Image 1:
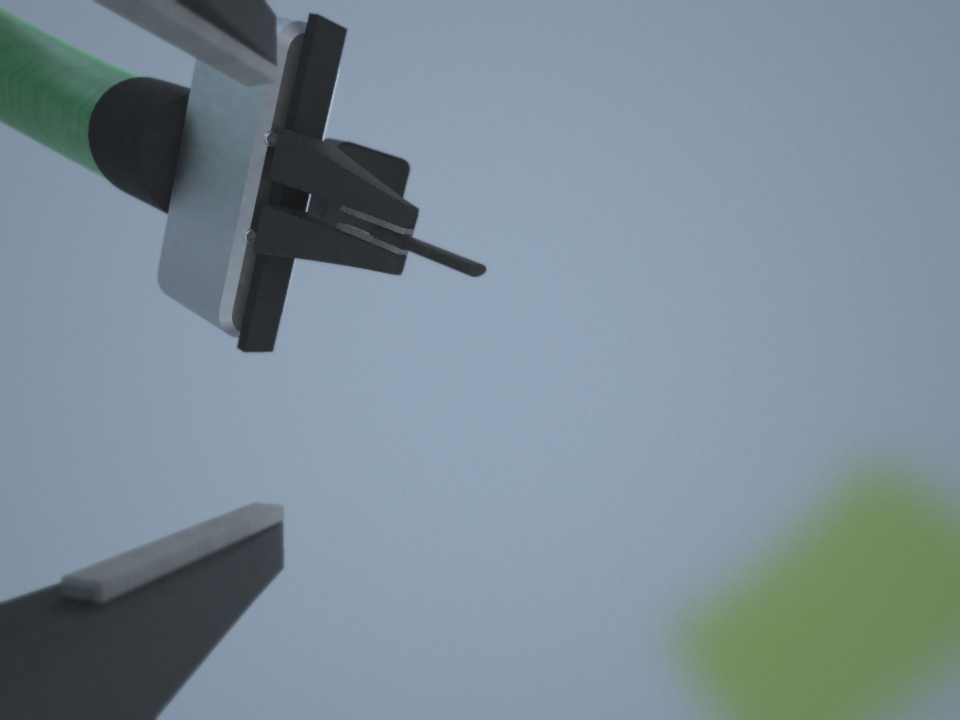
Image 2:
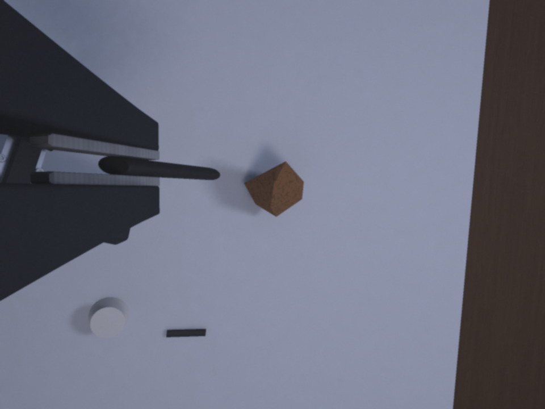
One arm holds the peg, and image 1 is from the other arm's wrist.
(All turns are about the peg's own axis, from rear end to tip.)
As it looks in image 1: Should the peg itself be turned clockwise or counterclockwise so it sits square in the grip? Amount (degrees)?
7.7° clockwise

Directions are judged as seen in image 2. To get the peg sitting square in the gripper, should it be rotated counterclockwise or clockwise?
Counterclockwise

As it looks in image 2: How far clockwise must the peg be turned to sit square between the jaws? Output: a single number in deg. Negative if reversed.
-7.7

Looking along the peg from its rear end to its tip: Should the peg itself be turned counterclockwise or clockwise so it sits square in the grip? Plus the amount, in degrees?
7.7° counterclockwise
